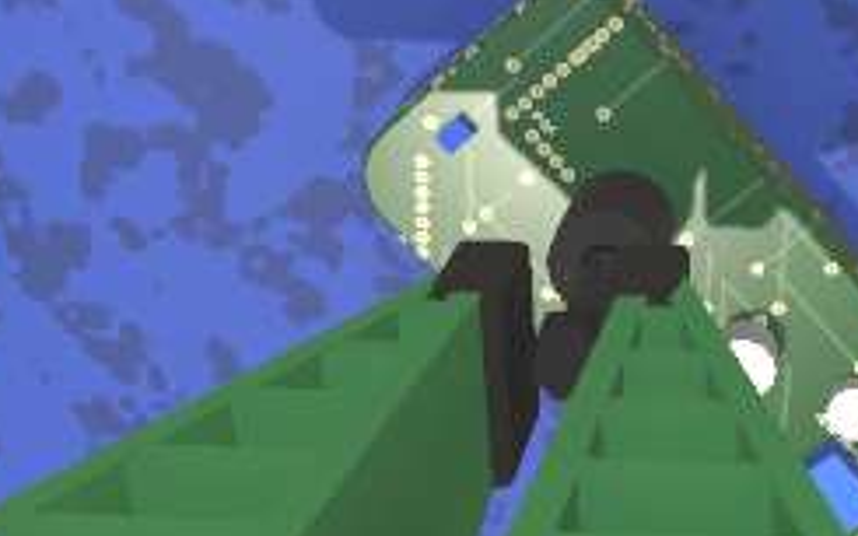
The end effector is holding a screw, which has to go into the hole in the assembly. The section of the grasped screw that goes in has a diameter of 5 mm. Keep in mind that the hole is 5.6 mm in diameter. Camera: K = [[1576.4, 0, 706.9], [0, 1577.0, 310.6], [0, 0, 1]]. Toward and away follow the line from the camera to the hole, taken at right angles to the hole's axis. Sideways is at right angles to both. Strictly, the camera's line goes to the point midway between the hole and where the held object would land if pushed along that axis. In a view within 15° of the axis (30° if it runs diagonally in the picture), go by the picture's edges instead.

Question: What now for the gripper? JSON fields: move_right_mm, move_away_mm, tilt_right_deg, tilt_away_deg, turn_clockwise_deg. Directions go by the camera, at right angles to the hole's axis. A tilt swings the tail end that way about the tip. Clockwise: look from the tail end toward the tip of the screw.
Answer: {"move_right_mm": -0.1, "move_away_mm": -0.3, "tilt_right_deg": 0, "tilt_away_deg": 0, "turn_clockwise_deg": 0}
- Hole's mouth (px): (604, 267)
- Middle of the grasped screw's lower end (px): (604, 270)
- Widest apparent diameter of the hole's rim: 50 px
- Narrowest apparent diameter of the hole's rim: 46 px
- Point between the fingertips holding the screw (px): (577, 332)
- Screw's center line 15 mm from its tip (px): (584, 325)
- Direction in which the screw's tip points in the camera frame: [0.08, -0.40, 0.91]
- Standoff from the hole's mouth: 0 mm
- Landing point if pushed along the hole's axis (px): (604, 270)
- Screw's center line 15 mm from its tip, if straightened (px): (583, 325)
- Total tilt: 0°
